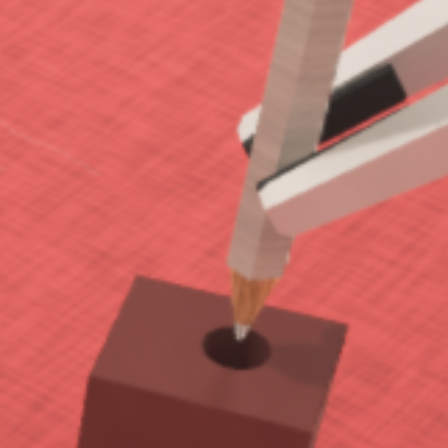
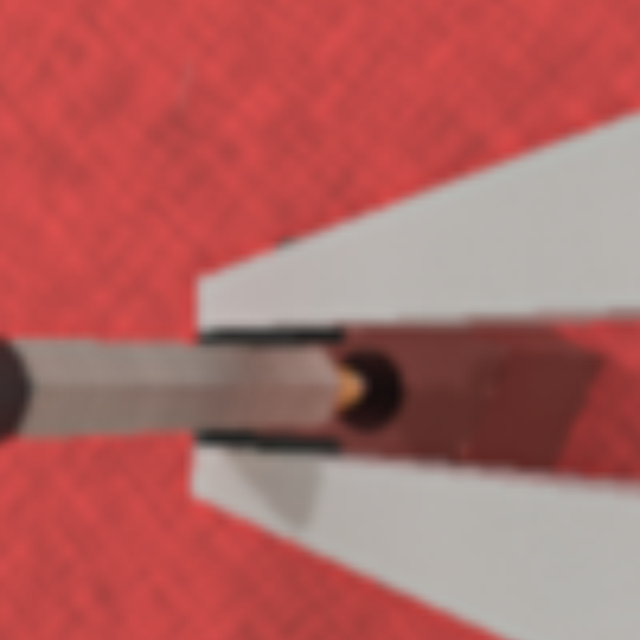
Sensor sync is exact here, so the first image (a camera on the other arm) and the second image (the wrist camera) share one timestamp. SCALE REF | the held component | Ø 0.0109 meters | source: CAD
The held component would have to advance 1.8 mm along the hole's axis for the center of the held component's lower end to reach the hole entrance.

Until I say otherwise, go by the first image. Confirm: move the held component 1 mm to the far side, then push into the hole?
Not yet. That move goes the wrong way. Shift the held component 1 mm to the near side. Then push it straight in.
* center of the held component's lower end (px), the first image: (239, 338)
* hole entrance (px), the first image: (236, 347)
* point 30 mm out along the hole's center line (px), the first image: (269, 206)
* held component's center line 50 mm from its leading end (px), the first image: (298, 90)
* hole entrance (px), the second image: (366, 390)
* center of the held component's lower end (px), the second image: (362, 387)
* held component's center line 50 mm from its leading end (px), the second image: (165, 388)
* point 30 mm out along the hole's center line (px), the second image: (259, 389)
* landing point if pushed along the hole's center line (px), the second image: (367, 387)
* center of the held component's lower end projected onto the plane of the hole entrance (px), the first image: (237, 346)
